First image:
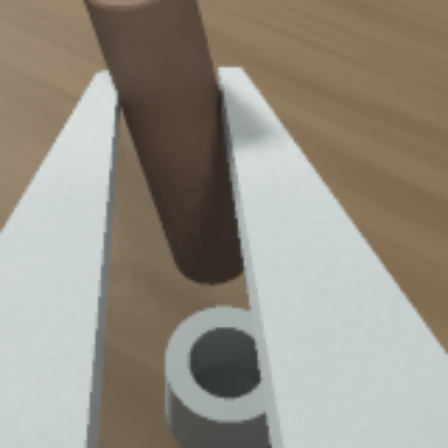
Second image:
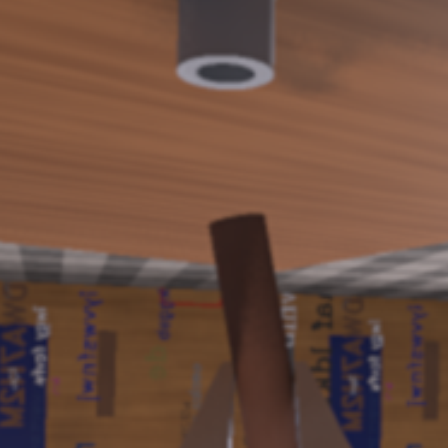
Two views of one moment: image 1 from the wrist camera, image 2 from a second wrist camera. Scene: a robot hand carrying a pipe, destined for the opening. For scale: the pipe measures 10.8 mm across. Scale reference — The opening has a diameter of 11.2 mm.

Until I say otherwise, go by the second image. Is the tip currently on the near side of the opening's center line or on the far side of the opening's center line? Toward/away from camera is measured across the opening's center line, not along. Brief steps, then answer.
The second image: tip at [236, 220], opening at [225, 73]
The first image: tip at [214, 247], opening at [227, 362]
Let g be the gap along the axis, d the offset away from the second image's camera, and s the offset to the right in the second image
s ≈ 2.7 mm
In the second image it looks 26.2 mm out along the axis: 0.94 g + 0.33 d = 26.2
In the first image it looks 13.8 mm out along the axis: 0.46 g + 0.88 d - 0.09 s = 13.8
Solving: g = 27.3 mm, d = 1.7 mm
=> Far side
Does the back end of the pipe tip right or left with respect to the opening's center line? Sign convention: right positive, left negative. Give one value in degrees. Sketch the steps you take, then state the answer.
Tip at [236, 220]
30 mm back along its center line: [264, 378]
If it were straight, that would be at [233, 380]
The difference has a component of 30.9 px right
At about 5.38 px/mm, that's 30.9 / 5.38 = 5.7 mm
Its back end leans asin(5.7 / 30) = 11° that way, so its tip points left
=> 11
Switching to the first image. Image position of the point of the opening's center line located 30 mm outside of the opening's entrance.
[236, 247]
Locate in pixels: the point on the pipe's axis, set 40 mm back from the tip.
[151, 33]
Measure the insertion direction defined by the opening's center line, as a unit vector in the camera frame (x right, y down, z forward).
[0.02, 0.70, 0.71]
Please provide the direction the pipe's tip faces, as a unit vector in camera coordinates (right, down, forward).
[0.21, 0.69, 0.69]
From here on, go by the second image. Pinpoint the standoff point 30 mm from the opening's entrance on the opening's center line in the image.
[222, 233]
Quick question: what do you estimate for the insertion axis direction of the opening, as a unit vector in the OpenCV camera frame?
[0.02, -1.00, 0.04]
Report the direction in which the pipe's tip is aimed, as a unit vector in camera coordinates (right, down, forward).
[-0.17, -0.98, 0.03]
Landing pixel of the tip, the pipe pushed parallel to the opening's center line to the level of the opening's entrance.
[239, 77]
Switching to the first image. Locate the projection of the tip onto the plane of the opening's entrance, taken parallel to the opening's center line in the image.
[208, 351]
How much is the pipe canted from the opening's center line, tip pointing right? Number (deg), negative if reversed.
11
